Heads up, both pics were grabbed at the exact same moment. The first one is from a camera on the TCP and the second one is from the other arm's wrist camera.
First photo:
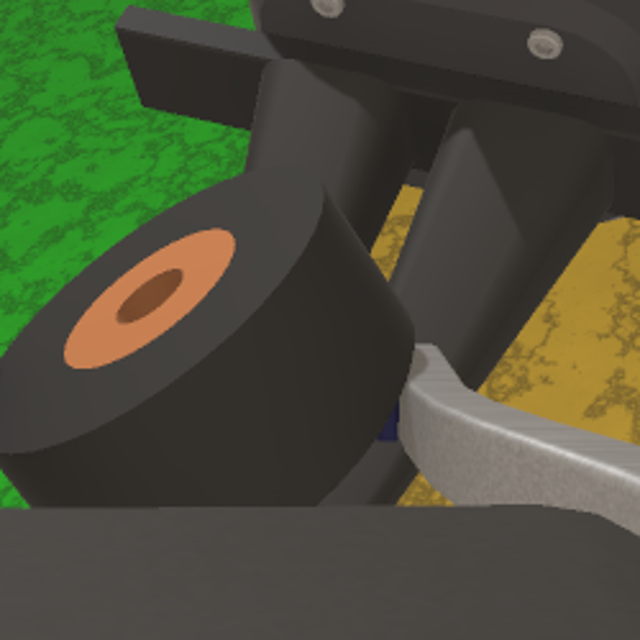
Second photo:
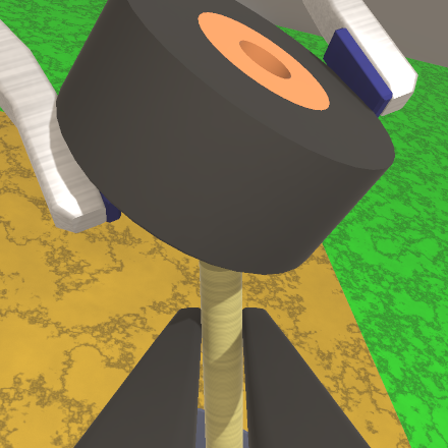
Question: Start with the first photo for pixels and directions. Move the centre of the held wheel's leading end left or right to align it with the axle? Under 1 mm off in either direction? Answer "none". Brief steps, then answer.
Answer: Leading end at (248, 432), axle at (228, 523)
Gap along the axis ≈ 17.3 mm
Pushed straight on, it lands at (264, 521)
Its miss has a component of 36.2 px right
Scale that way ≈ 8.89 px/mm
Offset = 36.2 / 8.89 = 4.1 mm
Answer: left

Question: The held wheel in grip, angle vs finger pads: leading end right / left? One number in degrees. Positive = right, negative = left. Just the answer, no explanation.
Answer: +35

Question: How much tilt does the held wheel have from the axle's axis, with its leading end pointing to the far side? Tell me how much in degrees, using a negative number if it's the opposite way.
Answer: -26

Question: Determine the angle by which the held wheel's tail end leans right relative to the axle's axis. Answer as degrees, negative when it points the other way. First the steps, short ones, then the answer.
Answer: Leading end at (248, 432)
10 mm back along its center line: (197, 361)
If it were straight, that would be at (237, 374)
The difference has a component of 36.7 px left
At about 9.76 px/mm, that's 36.7 / 9.76 = 3.8 mm
Its tail end leans asin(3.8 / 10) = 22° that way, so its leading end points right
Answer: -22
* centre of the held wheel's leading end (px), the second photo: (192, 164)
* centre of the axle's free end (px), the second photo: (220, 259)
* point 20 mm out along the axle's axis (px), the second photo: (218, 142)
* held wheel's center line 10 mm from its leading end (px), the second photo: (228, 111)
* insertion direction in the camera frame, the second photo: [0.02, 0.93, 0.37]
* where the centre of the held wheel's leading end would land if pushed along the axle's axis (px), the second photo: (195, 265)
